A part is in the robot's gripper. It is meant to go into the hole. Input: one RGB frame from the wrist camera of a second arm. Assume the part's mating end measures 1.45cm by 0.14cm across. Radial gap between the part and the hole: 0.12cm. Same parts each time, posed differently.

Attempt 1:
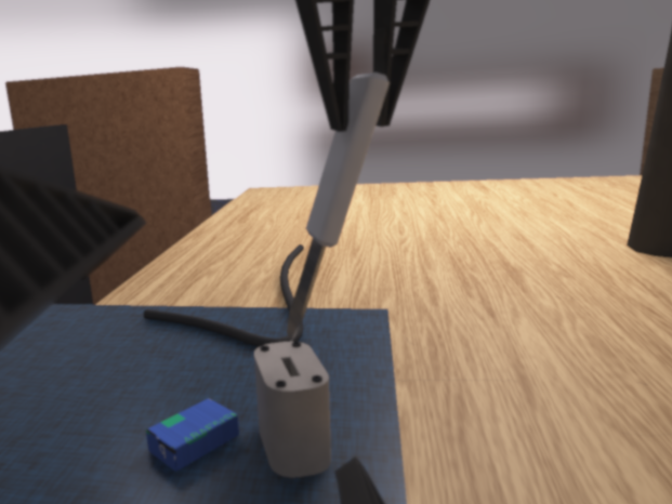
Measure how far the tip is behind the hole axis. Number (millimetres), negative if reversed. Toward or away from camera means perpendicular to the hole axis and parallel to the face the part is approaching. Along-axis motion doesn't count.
+3.2

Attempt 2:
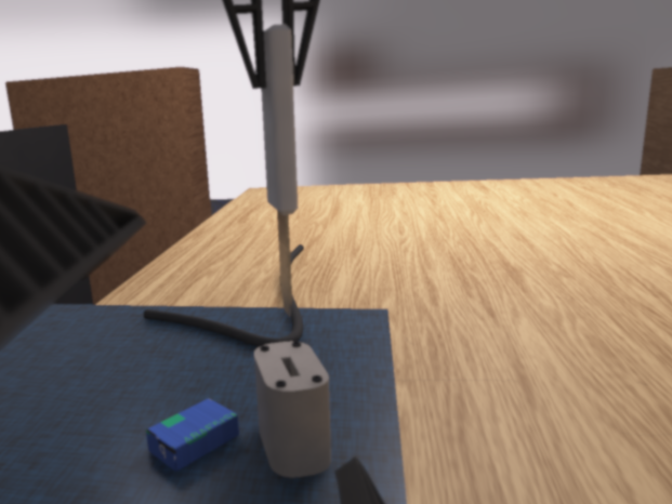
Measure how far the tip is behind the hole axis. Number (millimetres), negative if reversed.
0.0

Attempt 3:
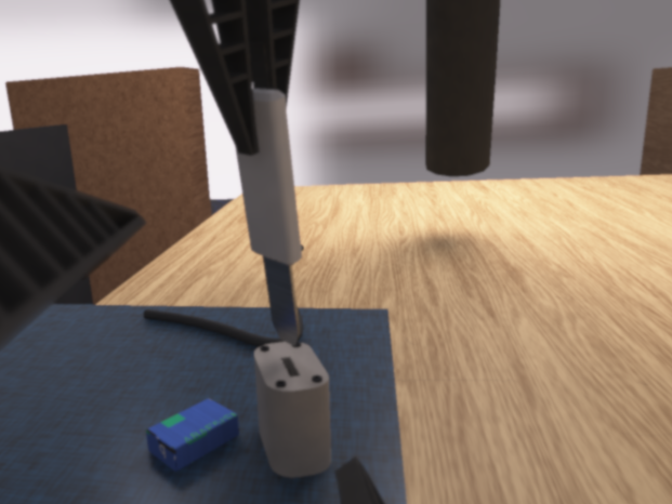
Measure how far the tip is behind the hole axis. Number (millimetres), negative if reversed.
+10.6

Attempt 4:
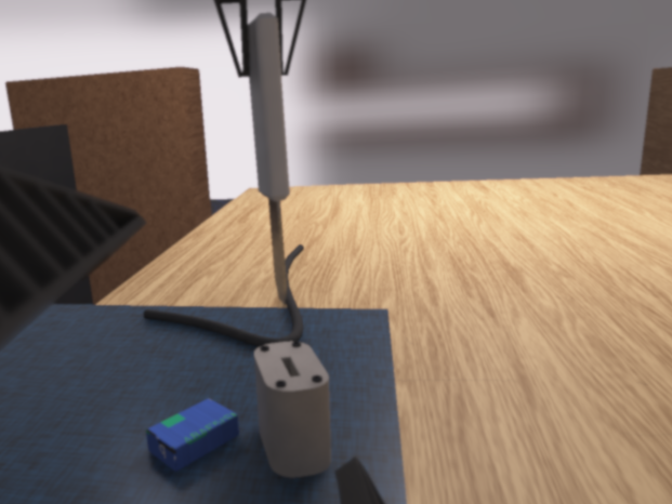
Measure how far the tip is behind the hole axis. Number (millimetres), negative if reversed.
+1.9

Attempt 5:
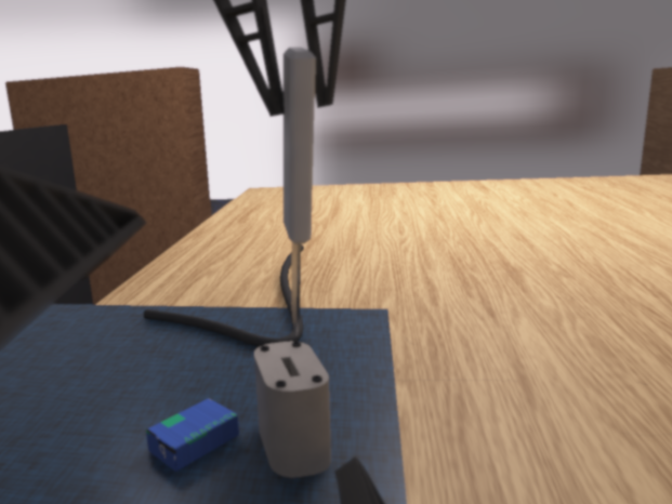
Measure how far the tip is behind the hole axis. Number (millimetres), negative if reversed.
-0.2
